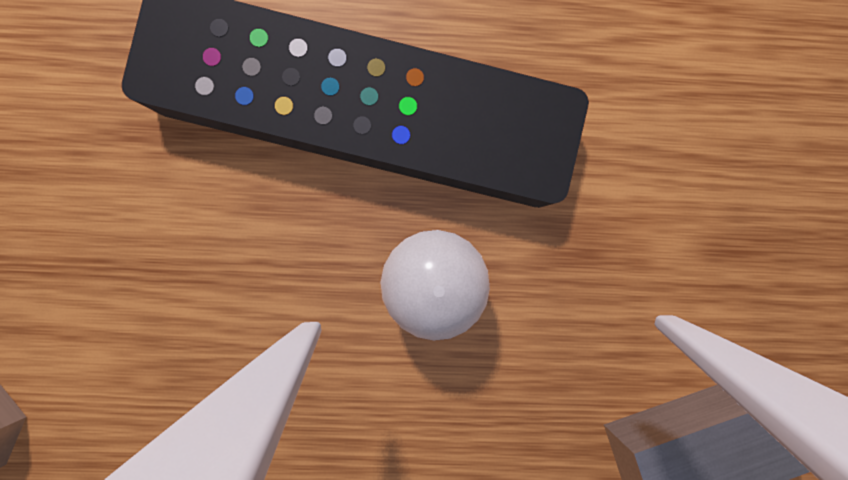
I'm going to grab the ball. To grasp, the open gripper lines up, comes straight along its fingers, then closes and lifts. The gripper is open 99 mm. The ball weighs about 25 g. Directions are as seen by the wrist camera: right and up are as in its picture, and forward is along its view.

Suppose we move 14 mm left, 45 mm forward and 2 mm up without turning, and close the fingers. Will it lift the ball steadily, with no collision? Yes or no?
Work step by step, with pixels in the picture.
Open fingertips: [317, 295] and [555, 292]
Their height above the table: 15 mm
Way in: clear.
The fingers overlap it by 26 mm from their tips.
Width at the pads: 40 mm
Once gripped, the pads press on it about 15° from head-on.
Weight: about 25 g
Center of mass: [435, 284]
The pads can hold that.
Answer: Yes

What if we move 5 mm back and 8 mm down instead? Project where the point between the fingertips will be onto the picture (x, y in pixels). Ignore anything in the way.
[493, 357]
